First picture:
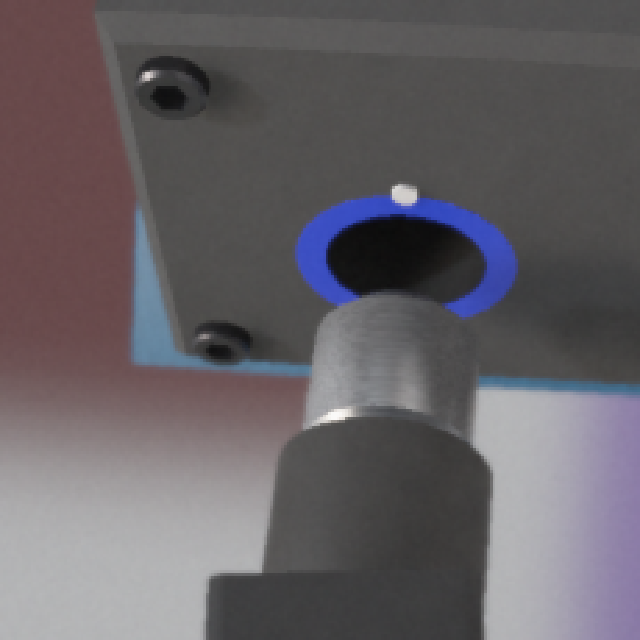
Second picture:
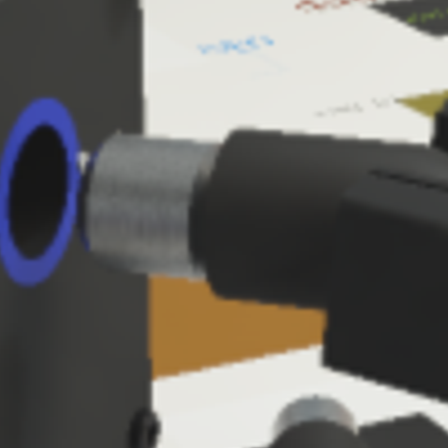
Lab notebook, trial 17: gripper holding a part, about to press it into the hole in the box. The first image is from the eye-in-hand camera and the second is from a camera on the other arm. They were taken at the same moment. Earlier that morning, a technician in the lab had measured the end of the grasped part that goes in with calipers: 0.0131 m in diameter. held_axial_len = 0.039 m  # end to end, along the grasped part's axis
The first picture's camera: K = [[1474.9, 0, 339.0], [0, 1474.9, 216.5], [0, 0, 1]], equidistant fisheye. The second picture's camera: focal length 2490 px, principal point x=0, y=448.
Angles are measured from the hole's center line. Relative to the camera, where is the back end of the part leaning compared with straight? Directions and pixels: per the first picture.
Toward the camera

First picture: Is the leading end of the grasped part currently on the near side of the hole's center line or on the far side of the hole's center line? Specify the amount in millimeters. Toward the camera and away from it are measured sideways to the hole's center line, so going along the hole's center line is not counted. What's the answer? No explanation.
0.1 mm to the far side
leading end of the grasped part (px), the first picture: x=400, y=325
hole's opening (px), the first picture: x=405, y=263
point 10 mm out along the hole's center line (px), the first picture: x=396, y=366
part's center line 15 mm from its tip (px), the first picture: x=383, y=486
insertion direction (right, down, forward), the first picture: [0.10, -0.80, 0.60]
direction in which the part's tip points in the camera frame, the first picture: [0.11, -0.76, 0.64]
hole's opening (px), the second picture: x=38, y=192
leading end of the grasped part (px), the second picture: x=93, y=199
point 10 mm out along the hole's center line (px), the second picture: x=131, y=203
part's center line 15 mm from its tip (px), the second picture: x=241, y=214
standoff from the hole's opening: 6.0 mm
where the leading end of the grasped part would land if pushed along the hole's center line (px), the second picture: x=37, y=192
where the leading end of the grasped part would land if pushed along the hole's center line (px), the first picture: x=405, y=264
